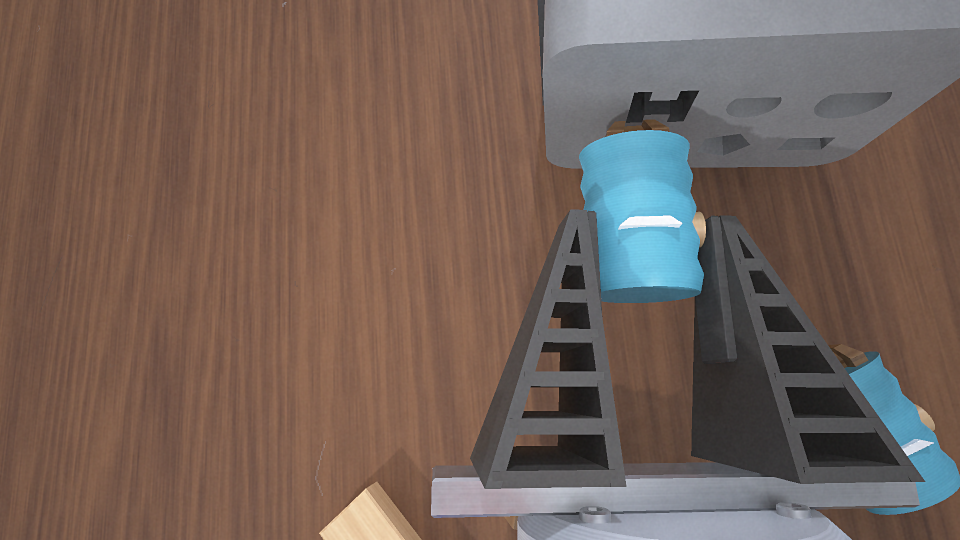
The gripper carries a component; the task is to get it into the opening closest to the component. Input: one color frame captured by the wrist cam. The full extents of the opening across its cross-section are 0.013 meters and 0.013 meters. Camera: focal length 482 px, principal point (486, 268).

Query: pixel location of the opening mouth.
(660, 107)
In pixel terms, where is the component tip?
(631, 130)
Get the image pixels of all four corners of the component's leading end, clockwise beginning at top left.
(614, 121), (654, 119), (646, 138), (609, 140)
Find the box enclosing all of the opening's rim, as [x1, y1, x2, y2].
[625, 90, 698, 122]
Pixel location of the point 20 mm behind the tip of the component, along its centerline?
(637, 213)
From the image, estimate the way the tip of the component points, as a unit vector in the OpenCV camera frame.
[0.00, -0.97, 0.25]
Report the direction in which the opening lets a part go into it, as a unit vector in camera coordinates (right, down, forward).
[0.05, -0.98, 0.19]
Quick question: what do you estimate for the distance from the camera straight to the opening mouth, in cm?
11.9 cm
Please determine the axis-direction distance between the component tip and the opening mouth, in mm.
4.0
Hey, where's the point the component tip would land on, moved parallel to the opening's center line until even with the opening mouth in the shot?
(631, 114)
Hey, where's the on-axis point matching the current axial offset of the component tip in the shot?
(660, 124)
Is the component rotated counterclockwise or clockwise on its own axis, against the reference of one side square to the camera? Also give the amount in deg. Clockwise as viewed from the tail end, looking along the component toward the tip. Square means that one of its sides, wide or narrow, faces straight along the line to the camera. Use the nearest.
12° clockwise
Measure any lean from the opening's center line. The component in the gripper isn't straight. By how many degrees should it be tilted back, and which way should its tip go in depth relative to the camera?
2°, tip toward the camera
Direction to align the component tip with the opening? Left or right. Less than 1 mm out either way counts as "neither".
right
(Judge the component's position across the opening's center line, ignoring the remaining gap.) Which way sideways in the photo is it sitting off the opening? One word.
left
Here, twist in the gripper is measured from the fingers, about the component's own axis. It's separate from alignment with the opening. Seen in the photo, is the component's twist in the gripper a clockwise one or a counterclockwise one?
It's a counterclockwise twist.
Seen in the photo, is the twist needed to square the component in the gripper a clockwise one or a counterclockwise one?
It's a clockwise twist.
